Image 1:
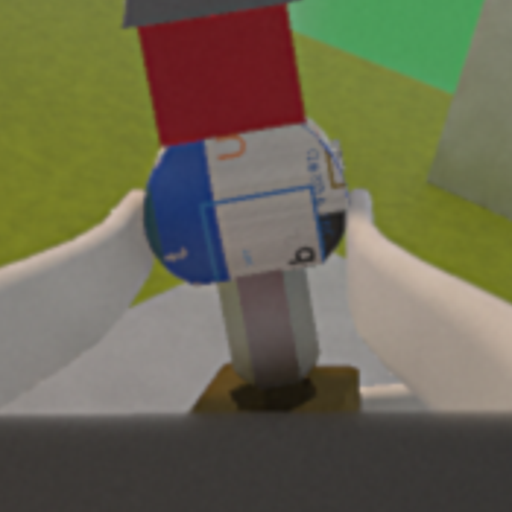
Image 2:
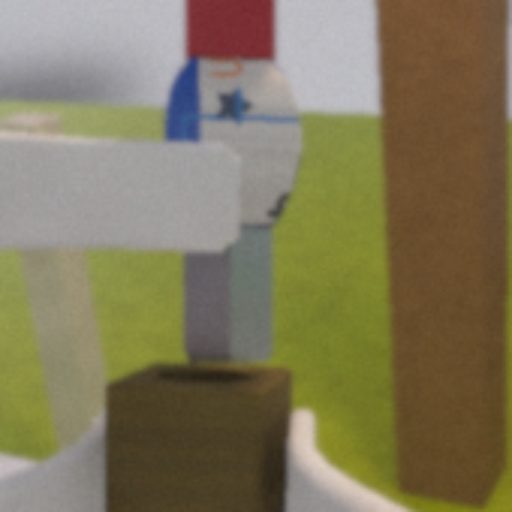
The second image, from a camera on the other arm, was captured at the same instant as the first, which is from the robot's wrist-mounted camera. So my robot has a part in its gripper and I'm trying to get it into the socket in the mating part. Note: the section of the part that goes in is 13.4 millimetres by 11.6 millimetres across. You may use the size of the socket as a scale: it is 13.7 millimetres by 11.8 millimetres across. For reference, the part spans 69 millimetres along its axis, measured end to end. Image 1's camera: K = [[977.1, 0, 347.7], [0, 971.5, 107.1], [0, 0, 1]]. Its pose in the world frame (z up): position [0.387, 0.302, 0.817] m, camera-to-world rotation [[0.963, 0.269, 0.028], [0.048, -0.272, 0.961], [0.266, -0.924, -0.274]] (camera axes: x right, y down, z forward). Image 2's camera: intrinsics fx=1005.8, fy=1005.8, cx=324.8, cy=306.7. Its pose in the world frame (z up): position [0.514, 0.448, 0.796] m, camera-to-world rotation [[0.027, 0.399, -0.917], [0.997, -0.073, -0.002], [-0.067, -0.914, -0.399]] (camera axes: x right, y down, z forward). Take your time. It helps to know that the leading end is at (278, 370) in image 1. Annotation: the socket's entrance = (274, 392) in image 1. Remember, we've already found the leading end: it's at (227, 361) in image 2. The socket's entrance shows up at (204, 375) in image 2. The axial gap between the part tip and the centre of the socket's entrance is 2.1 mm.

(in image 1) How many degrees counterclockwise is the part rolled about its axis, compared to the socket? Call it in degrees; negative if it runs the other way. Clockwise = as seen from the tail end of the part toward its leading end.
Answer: 17

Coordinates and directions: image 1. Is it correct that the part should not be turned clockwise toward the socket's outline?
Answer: No

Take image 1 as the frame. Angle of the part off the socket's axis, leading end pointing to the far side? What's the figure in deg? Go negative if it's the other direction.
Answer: 1

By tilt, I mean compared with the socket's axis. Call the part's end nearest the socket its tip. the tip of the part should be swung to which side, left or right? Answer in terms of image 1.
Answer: left

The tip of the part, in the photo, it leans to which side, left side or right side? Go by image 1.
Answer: right

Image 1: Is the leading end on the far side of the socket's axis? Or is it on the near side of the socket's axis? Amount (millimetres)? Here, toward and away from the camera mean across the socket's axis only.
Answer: Far side, 3.0 mm

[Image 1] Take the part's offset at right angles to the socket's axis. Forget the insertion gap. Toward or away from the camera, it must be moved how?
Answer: Toward the camera

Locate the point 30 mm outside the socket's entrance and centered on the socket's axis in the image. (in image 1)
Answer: (259, 200)

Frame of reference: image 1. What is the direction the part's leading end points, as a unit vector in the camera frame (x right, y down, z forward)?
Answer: [0.15, 0.97, 0.19]

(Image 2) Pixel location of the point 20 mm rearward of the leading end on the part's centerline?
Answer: (227, 213)

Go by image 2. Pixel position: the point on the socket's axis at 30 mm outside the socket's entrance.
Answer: (207, 152)

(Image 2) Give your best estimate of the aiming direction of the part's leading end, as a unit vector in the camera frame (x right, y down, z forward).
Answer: [0.00, 1.00, -0.01]

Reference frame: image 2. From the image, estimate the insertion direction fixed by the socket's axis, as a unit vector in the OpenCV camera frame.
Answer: [-0.02, 1.00, 0.08]

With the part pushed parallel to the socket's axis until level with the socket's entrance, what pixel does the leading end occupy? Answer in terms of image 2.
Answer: (227, 376)

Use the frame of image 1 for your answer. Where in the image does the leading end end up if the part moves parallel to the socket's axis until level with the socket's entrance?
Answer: (279, 383)

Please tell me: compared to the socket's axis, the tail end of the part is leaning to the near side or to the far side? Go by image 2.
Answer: Far side

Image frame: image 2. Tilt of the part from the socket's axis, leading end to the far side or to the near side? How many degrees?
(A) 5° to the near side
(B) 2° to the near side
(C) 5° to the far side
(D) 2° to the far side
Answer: A

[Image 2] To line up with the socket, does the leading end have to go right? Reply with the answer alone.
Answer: No

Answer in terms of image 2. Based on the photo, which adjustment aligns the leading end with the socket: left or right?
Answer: Left
